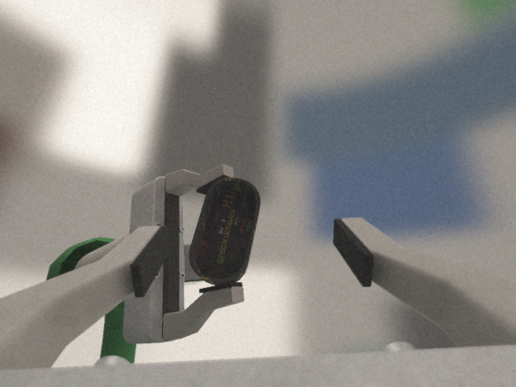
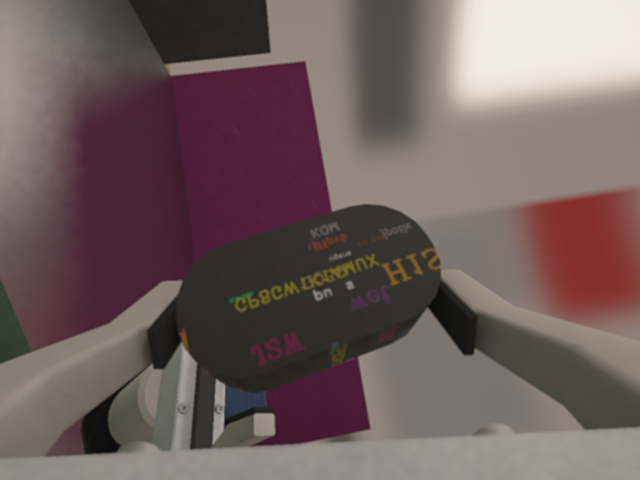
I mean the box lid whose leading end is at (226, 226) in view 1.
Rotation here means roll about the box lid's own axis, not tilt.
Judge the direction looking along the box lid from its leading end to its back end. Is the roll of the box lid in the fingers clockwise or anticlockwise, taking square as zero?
Clockwise
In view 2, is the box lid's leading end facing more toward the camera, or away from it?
Away
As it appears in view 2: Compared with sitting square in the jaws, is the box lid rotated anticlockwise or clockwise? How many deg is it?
Anticlockwise, 18 deg
